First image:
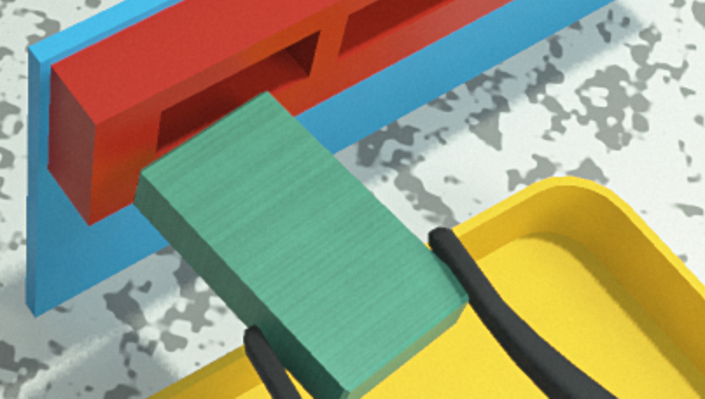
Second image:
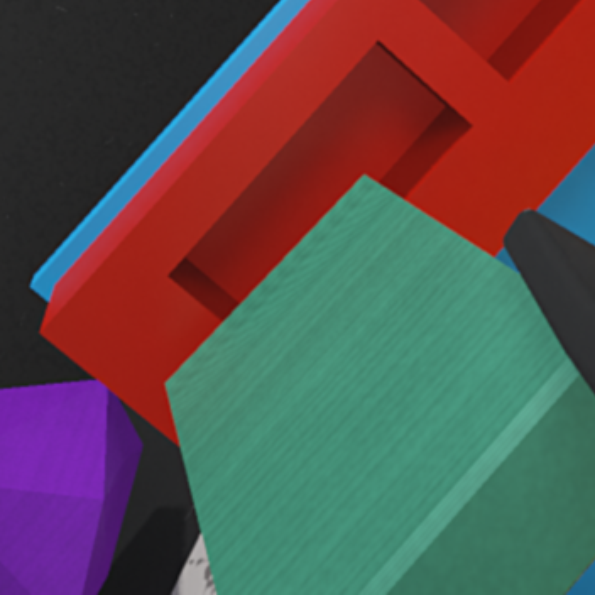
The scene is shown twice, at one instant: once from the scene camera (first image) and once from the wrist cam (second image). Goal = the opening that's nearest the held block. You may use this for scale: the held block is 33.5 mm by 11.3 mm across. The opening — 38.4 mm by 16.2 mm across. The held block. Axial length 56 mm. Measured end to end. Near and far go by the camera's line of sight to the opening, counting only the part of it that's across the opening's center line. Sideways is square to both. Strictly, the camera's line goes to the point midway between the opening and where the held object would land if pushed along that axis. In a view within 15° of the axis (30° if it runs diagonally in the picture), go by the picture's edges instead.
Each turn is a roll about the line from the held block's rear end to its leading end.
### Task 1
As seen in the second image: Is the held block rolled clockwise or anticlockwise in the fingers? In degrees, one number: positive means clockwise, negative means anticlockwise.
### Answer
16
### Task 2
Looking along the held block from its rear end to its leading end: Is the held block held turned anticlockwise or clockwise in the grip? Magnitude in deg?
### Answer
clockwise, 16°
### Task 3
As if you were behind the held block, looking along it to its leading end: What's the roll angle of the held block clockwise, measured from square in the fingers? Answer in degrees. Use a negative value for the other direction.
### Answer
16
